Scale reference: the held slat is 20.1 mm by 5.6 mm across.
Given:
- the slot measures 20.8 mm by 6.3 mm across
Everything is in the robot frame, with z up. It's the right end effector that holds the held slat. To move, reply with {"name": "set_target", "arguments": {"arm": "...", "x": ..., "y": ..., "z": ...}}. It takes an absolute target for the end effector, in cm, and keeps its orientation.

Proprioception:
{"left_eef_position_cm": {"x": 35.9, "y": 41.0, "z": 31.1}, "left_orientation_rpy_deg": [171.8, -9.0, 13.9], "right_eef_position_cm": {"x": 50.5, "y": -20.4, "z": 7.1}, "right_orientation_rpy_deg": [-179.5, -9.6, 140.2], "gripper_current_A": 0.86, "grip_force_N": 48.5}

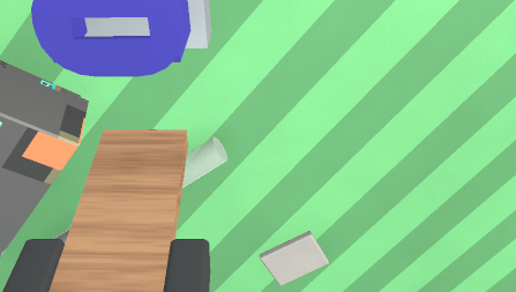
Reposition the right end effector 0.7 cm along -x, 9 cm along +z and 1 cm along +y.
{"name": "set_target", "arguments": {"arm": "right", "x": 49.8, "y": -19.4, "z": 16.1}}
